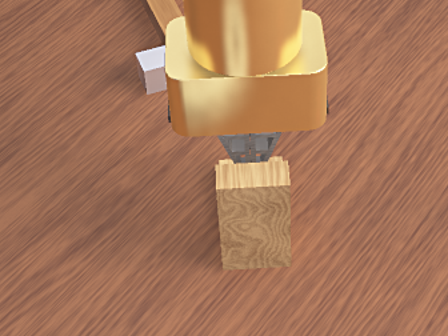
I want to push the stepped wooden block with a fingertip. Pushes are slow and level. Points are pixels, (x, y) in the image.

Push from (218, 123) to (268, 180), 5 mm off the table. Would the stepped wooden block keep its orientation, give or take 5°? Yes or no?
No
